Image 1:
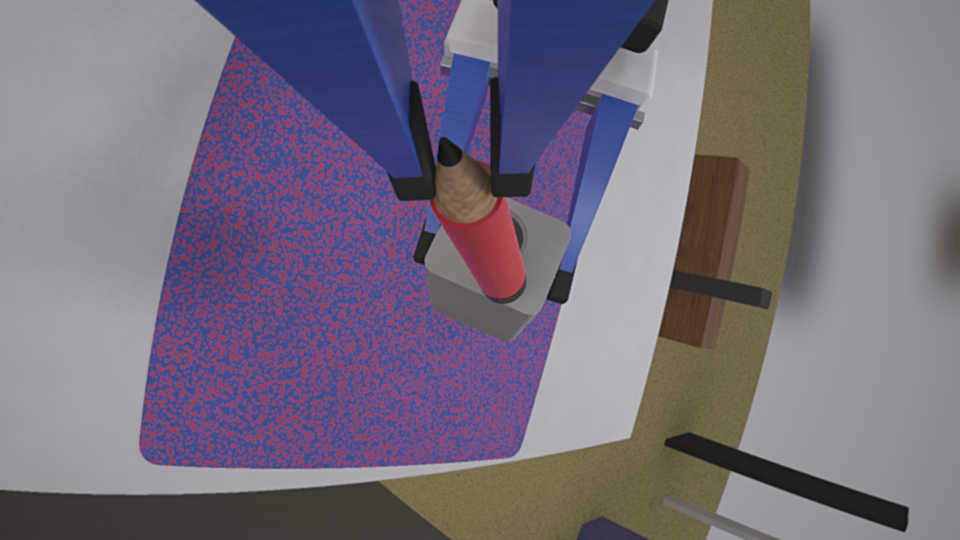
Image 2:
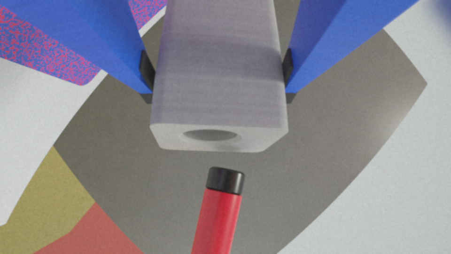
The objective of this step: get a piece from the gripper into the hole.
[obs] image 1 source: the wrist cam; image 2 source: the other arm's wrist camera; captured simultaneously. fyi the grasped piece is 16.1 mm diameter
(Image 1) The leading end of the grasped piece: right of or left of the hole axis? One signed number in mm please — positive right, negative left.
7.7

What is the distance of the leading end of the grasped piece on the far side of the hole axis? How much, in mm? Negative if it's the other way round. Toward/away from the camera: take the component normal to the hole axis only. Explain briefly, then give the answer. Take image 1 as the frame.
Image 1: leading end at (503, 281), hole at (496, 235)
Image 2: leading end at (228, 170), hole at (210, 138)
Let g be the gap along the axis, d the offset away from image 1's camera, and s the offset to the right in image 1
s ≈ 7.7 mm
In image 1 it looks -14.9 mm out along the axis: 0.33 g + 0.94 d - 0.05 s = -14.9
In image 2 it looks 13.6 mm out along the axis: 0.97 g - 0.25 d = 13.6
Solving: g = 9.2 mm, d = -18.7 mm
Answer: -18.7

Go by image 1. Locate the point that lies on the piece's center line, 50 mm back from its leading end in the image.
(483, 233)

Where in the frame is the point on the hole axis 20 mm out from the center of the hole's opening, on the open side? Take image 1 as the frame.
(502, 216)

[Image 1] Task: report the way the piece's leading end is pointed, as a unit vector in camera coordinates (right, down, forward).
[0.17, 0.26, 0.95]

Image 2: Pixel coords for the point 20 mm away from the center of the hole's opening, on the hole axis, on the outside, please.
(209, 193)

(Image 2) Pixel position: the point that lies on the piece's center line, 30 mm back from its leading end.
(213, 237)

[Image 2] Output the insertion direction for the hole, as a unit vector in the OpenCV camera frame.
[0.01, -0.96, 0.29]

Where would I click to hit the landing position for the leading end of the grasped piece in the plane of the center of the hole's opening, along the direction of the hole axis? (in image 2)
(228, 149)

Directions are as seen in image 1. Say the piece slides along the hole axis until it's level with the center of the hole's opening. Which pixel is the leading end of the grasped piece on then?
(501, 287)

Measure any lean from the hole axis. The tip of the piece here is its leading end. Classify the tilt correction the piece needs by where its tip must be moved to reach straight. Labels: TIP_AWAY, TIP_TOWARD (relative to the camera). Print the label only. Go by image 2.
TIP_AWAY
